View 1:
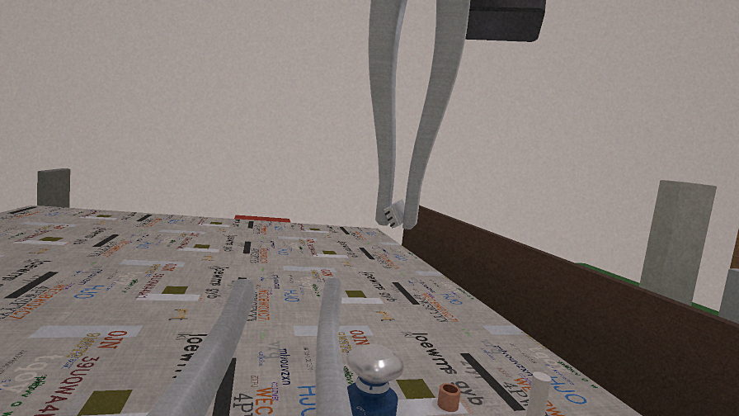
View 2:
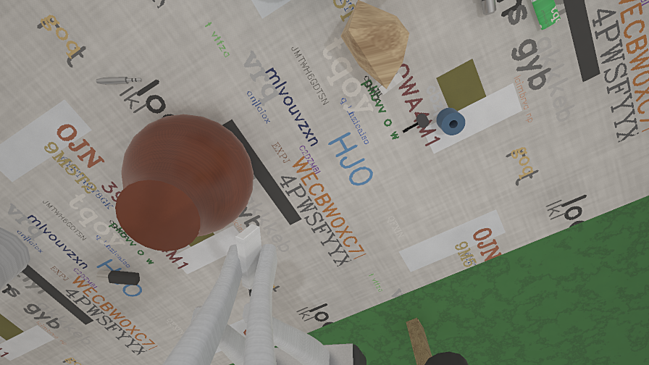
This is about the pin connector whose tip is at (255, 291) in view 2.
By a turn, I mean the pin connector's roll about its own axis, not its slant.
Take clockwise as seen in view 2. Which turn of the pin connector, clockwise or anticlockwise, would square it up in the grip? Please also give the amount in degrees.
30 degrees anticlockwise
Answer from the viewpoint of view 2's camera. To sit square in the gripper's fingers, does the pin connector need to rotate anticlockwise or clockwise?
anticlockwise
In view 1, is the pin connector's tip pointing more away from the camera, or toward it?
toward
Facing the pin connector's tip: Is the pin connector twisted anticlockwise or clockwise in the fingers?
anticlockwise
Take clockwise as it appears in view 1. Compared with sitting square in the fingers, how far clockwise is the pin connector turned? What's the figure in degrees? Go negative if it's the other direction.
-30
